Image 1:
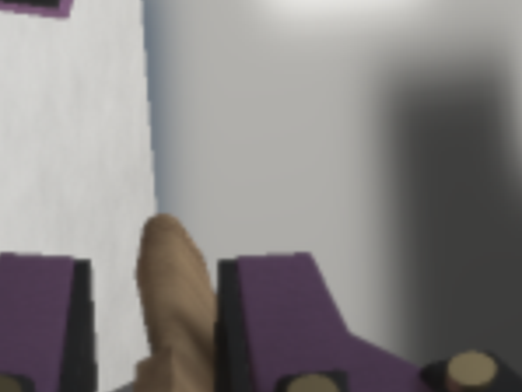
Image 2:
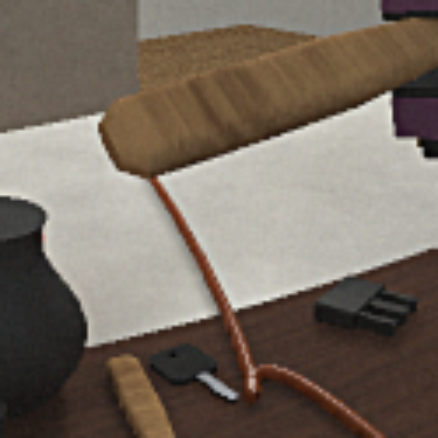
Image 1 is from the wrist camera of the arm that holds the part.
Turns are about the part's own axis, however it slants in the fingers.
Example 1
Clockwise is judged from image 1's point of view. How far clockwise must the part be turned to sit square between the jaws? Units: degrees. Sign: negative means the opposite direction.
+31.8
